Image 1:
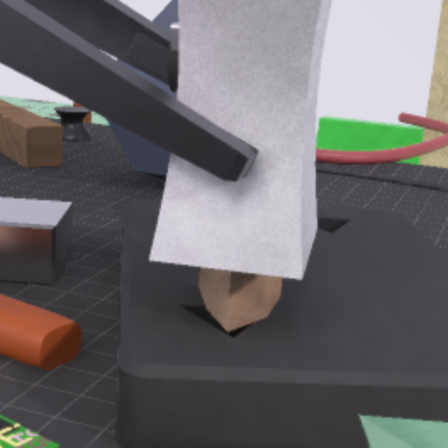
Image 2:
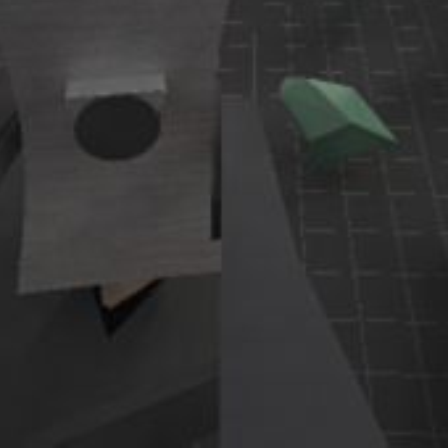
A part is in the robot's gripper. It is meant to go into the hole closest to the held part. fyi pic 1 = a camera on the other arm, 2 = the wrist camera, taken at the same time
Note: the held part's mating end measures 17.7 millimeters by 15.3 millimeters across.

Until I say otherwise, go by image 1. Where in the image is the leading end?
(233, 319)
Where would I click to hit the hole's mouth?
(227, 316)
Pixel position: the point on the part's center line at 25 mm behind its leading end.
(243, 203)
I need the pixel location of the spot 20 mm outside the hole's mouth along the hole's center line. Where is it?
(234, 225)
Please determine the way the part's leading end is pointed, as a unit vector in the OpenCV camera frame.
[-0.06, 0.96, 0.29]
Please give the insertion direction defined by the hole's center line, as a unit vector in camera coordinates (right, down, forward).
[-0.06, 0.95, 0.29]
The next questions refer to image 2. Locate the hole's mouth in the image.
(122, 283)
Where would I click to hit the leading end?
(130, 274)
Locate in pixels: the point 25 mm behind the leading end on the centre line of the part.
(124, 181)
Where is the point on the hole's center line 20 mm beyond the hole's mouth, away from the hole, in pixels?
(118, 208)
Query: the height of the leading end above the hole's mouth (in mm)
0
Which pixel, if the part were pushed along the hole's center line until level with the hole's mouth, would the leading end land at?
(130, 275)
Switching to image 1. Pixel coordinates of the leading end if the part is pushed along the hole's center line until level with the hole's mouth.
(233, 319)
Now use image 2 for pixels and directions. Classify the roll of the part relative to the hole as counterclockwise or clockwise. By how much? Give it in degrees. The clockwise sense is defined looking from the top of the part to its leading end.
16° clockwise
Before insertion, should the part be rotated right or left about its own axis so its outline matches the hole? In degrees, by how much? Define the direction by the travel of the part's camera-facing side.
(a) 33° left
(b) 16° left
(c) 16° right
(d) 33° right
c
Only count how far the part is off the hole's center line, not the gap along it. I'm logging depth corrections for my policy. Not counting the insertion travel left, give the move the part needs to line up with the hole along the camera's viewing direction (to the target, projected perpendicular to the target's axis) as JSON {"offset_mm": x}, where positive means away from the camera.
{"offset_mm": -2}
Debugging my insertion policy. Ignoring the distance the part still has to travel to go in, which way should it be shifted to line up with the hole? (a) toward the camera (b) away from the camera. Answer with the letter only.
a
